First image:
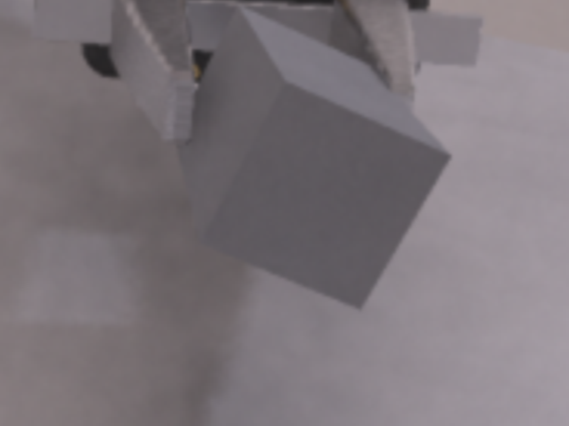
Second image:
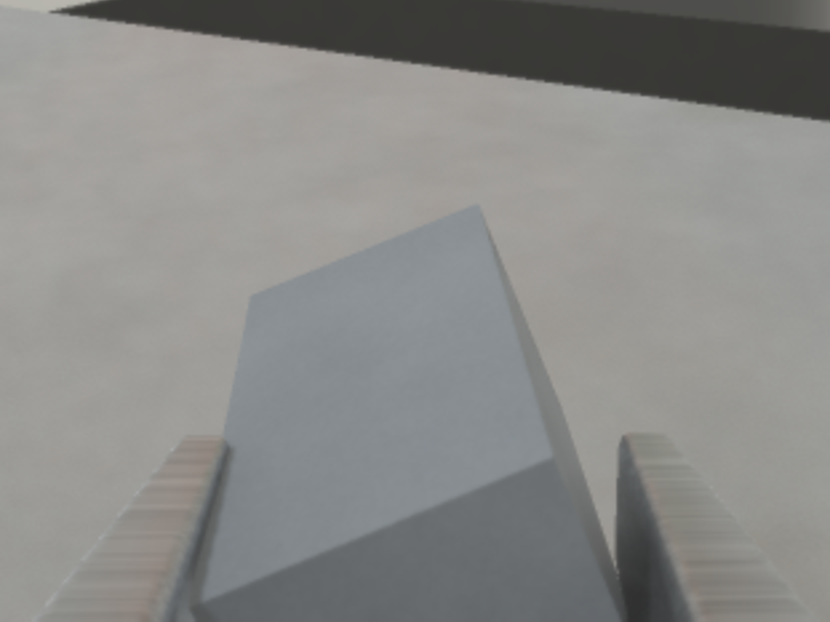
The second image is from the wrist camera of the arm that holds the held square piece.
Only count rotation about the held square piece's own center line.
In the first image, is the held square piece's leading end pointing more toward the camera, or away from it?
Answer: toward
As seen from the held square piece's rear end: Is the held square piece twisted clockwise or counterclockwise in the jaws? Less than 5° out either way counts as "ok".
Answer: counterclockwise
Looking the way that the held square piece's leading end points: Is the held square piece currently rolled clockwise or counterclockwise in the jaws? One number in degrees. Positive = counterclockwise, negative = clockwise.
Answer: 22
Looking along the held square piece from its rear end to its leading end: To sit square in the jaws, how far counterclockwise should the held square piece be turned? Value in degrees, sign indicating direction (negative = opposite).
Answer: -22
